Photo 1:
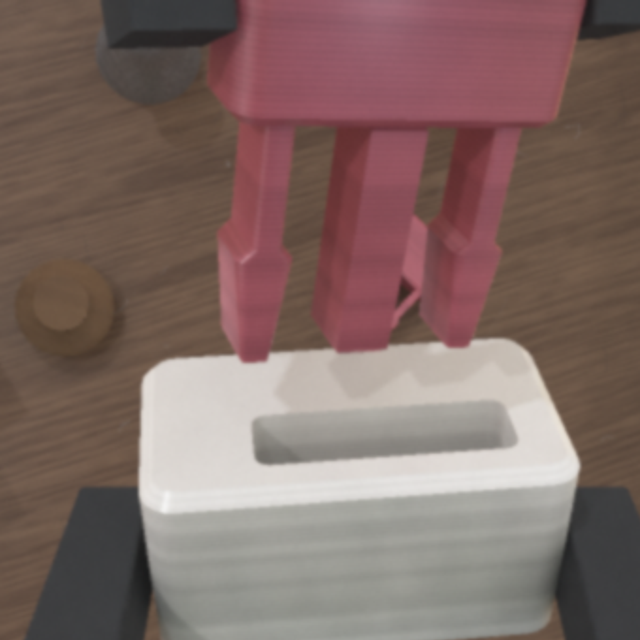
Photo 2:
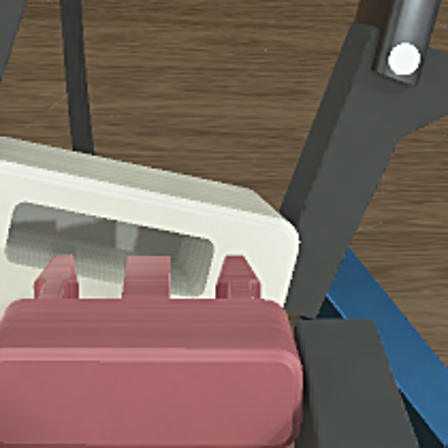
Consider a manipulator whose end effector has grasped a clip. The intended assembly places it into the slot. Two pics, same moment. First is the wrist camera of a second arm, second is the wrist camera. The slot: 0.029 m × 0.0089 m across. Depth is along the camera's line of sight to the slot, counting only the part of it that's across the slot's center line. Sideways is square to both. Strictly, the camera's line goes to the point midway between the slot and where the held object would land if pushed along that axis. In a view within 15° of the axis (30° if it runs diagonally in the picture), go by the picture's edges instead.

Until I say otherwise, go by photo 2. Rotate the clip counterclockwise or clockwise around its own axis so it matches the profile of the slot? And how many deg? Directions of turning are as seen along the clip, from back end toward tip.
13.5° clockwise
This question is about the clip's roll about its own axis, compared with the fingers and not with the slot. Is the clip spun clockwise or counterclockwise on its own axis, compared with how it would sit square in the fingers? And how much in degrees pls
0.2° counterclockwise
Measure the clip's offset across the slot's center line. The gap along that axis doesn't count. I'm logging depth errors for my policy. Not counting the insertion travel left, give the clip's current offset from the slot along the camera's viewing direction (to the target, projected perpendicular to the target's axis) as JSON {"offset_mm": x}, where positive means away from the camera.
{"offset_mm": 3}
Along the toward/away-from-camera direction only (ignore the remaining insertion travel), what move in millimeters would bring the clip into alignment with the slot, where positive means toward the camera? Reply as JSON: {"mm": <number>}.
{"mm": 3}
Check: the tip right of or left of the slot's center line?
Right
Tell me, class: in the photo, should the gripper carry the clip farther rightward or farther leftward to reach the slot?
It should carry it farther leftward.
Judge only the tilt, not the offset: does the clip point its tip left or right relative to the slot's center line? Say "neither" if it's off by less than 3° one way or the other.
Right
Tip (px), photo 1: (347, 335)
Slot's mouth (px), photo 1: (383, 431)
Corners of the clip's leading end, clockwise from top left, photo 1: (220, 324), (440, 311), (471, 347), (242, 363)
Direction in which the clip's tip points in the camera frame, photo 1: [-0.13, 0.81, 0.57]
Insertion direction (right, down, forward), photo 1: [0.00, 0.78, 0.63]
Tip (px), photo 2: (149, 283)
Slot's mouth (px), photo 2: (110, 250)
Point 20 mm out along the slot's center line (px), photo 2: (126, 288)
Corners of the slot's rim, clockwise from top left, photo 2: (15, 199), (217, 240), (202, 300), (2, 261)
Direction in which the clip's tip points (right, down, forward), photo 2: [0.03, -0.27, 0.96]
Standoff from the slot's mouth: 12 mm
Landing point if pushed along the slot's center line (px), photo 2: (137, 260)
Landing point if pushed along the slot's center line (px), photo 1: (346, 430)
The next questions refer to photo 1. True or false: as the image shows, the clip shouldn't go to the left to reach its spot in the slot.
True
